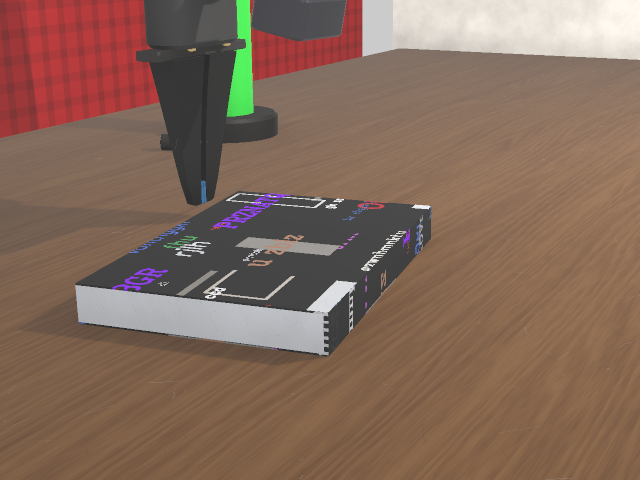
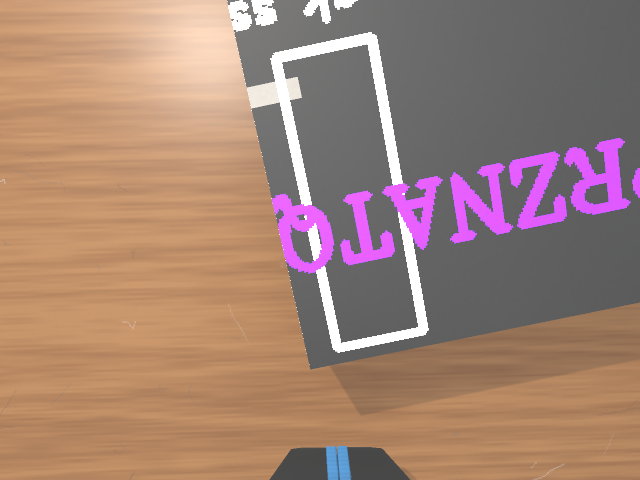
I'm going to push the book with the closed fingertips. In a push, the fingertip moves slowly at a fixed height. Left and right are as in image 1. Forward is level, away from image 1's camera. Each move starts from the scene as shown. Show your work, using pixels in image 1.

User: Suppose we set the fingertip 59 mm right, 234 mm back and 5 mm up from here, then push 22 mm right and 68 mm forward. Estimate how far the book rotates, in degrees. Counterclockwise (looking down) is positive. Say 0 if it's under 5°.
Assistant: Center of mass: (275, 258)
Path: (277, 332) to (329, 279)
Looking along the push, its line passes 43 mm right of the center of mass.
Pushing on the right turns it counterclockwise.
Answer: 16

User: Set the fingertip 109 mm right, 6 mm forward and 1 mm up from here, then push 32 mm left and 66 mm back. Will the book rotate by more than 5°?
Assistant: Center of mass: (275, 258)
Path: (370, 197) to (321, 226)
Looking along the push, its line passes 2 mm right of the center of mass.
That leaves almost no lever to turn it.
Answer: No

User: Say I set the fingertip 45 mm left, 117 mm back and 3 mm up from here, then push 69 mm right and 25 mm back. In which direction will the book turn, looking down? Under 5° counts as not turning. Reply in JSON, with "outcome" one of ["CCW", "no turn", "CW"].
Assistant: Center of mass: (275, 258)
Path: (90, 253) to (216, 266)
Looking along the push, its line passes 33 mm right of the center of mass.
Pushing on the right turns it counterclockwise.
Answer: {"outcome": "CCW"}

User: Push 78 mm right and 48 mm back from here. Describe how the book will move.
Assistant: Center of mass: (275, 258)
Path: (200, 202) to (322, 221)
Looking along the push, its line passes 71 mm left of the center of mass.
Pushing on the left turns it clockwise.
Answer: It slides, and turns clockwise by about 25° (seen from above).

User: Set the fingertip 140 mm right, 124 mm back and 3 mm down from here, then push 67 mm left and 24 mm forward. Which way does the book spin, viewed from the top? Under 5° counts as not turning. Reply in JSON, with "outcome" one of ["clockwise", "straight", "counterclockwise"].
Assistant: Center of mass: (275, 258)
Path: (442, 264) to (314, 252)
Looking along the push, its line passes 22 mm right of the center of mass.
Pushing on the right turns it counterclockwise.
Answer: {"outcome": "counterclockwise"}

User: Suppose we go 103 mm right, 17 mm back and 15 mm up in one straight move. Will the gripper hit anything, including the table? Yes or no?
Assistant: Path of the gripper's tip: (200, 202) to (362, 185)
Height above the table: 11 mm to 25 mm
After 25 mm, a finger hits the book at (238, 190).
Answer: Yes
